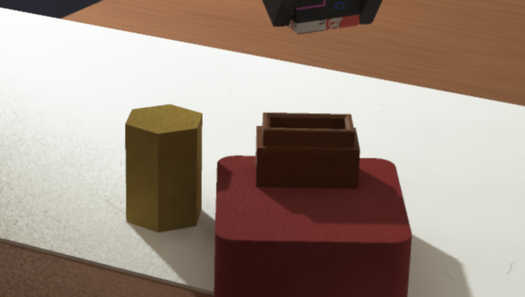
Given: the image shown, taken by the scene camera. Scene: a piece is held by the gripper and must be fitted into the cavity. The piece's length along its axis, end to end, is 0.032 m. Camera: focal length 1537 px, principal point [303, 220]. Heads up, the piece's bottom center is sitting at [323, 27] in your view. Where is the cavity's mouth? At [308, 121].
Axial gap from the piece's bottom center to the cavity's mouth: 33.7 mm
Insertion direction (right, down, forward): [-0.04, 0.91, 0.42]

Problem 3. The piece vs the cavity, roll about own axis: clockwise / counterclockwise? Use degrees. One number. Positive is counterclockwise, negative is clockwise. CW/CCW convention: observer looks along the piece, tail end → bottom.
+19.3

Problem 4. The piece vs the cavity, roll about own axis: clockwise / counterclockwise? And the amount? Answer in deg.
Counterclockwise, 19.3°

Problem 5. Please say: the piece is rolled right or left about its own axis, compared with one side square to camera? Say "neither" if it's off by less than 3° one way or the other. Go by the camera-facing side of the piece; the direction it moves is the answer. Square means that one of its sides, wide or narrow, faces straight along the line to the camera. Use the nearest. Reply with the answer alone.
Right
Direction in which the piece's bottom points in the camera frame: [0.02, 0.91, 0.42]
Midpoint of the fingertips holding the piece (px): [328, 11]

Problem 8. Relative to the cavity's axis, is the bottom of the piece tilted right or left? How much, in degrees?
Right, 3.5°

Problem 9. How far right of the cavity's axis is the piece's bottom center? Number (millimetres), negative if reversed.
+3.9
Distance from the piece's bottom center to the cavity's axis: 4.0 mm
